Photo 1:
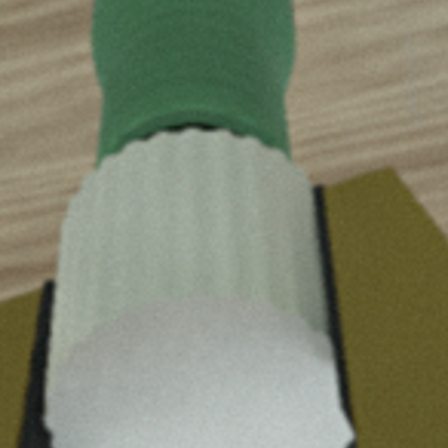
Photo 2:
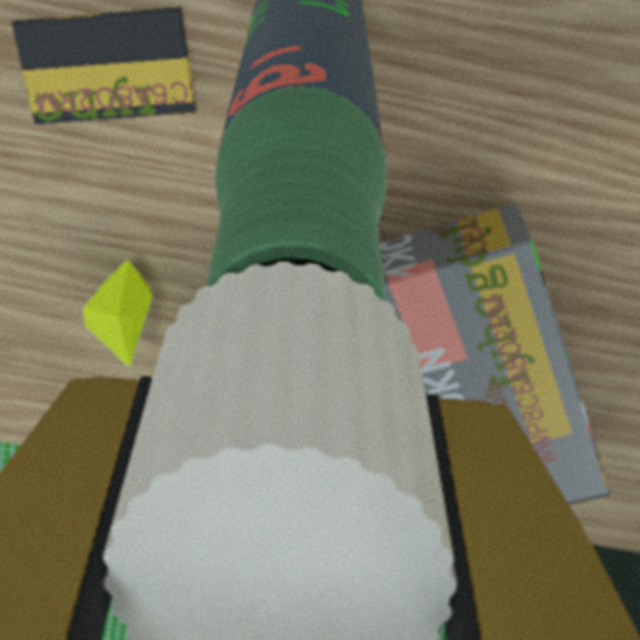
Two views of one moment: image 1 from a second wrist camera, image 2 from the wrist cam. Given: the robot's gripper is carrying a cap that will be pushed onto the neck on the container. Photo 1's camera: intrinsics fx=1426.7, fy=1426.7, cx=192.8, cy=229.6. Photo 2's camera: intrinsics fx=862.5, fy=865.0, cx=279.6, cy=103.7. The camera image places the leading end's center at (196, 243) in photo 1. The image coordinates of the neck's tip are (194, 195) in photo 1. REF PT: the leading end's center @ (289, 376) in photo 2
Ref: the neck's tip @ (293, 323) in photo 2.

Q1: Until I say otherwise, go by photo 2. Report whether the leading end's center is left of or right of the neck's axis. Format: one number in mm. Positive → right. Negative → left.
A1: -0.2
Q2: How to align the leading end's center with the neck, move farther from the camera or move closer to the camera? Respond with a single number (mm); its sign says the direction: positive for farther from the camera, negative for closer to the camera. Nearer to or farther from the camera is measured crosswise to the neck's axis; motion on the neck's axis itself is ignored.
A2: +0.1
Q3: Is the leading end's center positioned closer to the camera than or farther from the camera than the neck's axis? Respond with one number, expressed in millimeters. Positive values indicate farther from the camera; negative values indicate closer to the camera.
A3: -0.1
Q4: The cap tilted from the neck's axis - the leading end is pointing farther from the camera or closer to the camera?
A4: Farther
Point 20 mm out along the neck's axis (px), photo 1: (194, 311)
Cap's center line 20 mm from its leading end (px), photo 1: (201, 379)
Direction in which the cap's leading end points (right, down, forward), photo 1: [-0.02, -0.59, 0.81]
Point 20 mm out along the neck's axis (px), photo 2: (287, 460)
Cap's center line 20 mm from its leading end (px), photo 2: (280, 535)
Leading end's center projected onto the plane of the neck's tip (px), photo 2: (291, 322)
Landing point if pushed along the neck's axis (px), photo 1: (196, 195)
